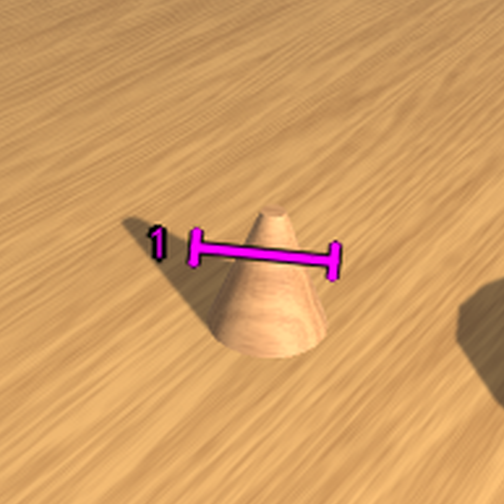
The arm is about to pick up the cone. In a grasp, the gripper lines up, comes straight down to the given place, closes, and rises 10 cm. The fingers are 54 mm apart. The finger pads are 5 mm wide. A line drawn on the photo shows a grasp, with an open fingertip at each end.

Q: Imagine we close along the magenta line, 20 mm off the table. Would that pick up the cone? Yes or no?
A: No
